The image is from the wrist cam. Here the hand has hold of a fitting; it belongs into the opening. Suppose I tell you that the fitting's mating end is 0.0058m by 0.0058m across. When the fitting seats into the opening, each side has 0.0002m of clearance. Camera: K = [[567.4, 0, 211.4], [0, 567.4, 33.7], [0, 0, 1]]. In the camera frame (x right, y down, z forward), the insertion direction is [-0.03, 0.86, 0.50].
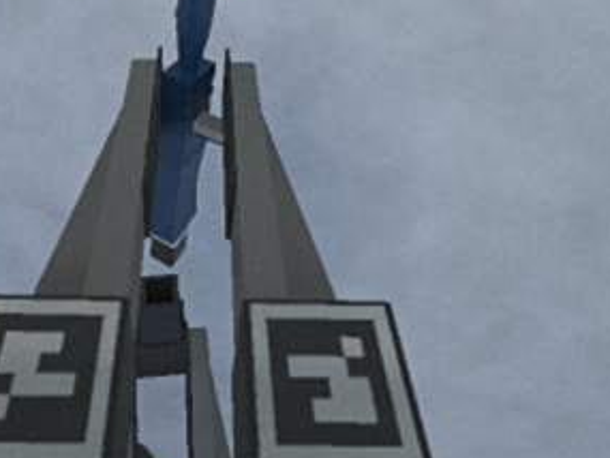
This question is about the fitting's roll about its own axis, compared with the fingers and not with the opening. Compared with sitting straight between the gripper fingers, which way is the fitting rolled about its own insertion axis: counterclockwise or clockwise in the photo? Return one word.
clockwise
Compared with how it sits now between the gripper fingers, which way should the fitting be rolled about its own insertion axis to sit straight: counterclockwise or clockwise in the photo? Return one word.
counterclockwise
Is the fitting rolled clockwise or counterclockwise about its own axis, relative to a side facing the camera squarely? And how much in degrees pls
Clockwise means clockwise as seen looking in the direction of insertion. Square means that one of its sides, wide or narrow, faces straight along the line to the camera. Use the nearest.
clockwise, 27°
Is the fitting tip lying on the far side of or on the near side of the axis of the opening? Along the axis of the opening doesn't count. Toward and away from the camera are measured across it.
far side
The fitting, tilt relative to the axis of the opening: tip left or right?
left
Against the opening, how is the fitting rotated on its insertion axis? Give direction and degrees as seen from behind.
Clockwise 34°
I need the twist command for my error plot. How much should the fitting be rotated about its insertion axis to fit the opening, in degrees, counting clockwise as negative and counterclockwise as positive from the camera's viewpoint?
34°
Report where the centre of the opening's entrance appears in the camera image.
(159, 291)
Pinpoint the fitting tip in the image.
(167, 255)
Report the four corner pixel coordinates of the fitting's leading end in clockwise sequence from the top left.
(163, 242), (182, 252), (170, 268), (152, 257)
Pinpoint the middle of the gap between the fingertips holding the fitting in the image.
(193, 74)
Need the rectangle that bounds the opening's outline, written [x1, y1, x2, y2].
[145, 278, 173, 304]
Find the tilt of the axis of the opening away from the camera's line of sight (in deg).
36°
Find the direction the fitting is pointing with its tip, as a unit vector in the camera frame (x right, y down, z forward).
[-0.12, 0.86, 0.49]
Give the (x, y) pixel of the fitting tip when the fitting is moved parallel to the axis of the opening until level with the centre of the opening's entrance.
(167, 281)
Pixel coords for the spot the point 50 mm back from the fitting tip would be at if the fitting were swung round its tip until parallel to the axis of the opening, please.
(165, 70)
